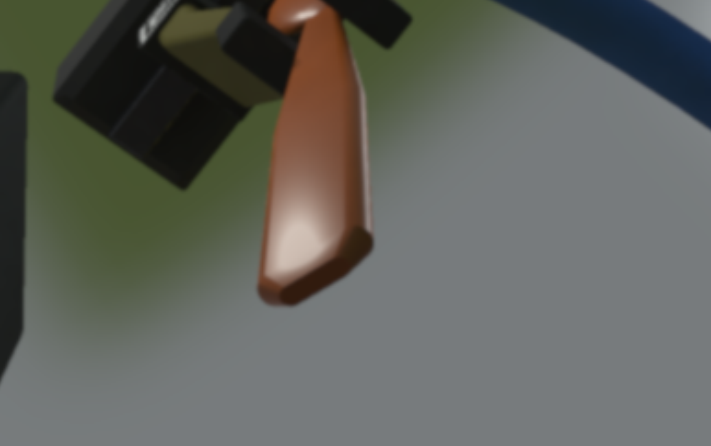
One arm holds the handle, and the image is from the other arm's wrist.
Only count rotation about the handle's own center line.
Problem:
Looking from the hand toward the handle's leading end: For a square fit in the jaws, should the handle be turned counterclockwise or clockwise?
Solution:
clockwise
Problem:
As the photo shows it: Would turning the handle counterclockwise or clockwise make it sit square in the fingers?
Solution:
counterclockwise
